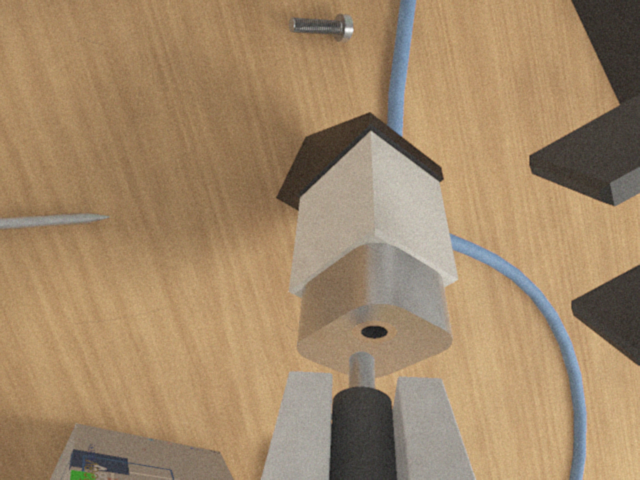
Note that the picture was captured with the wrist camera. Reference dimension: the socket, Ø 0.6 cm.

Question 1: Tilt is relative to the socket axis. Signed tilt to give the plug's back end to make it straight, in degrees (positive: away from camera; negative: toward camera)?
+9.8°

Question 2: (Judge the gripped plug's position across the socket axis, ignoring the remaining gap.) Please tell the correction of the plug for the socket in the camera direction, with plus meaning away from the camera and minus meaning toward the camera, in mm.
-3 mm

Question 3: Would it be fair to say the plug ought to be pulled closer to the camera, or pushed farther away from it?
pulled

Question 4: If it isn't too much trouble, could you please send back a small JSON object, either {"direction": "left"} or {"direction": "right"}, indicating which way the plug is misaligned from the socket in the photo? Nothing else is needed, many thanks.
{"direction": "left"}
